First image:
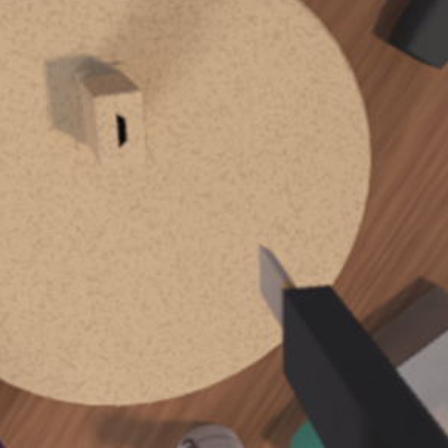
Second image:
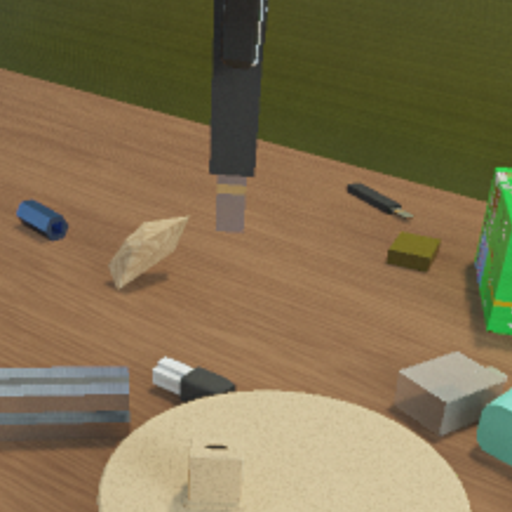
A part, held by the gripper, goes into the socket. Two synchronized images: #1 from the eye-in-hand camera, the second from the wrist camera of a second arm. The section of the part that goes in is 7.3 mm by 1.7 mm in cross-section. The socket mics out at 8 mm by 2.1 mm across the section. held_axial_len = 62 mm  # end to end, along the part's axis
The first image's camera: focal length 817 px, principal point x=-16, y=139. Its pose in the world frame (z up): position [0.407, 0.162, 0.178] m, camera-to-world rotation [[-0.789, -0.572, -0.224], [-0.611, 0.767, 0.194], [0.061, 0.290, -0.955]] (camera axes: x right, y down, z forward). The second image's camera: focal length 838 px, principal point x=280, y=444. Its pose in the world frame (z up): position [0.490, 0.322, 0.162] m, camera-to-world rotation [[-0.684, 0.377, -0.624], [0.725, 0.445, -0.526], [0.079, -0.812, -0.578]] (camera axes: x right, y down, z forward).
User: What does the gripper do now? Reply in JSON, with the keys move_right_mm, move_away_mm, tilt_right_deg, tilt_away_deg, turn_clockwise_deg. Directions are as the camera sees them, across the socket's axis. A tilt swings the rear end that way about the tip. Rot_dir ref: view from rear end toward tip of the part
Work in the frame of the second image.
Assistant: {"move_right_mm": -0.8, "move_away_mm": -4.8, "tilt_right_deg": 0, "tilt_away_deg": 5, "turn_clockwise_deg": -1}
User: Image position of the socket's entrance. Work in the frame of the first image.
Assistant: x=121, y=130
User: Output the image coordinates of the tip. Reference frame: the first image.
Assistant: x=265, y=267
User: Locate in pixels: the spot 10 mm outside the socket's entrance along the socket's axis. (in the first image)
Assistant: x=133, y=144
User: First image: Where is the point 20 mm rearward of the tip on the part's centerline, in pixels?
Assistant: x=318, y=348
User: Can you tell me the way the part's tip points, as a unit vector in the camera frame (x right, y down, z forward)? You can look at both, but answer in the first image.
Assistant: [0.03, -0.30, 0.95]
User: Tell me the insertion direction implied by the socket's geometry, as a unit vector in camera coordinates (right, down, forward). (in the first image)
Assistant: [-0.06, -0.29, 0.96]
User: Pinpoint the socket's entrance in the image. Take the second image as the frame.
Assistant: x=216, y=447
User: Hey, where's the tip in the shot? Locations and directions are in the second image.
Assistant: x=229, y=230
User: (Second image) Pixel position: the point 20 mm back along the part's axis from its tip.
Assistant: x=233, y=155
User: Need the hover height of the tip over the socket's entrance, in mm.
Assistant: 65.7
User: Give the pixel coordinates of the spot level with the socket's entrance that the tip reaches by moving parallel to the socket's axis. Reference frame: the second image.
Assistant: x=219, y=438
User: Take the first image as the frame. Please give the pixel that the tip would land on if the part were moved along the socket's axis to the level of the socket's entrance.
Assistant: x=144, y=130
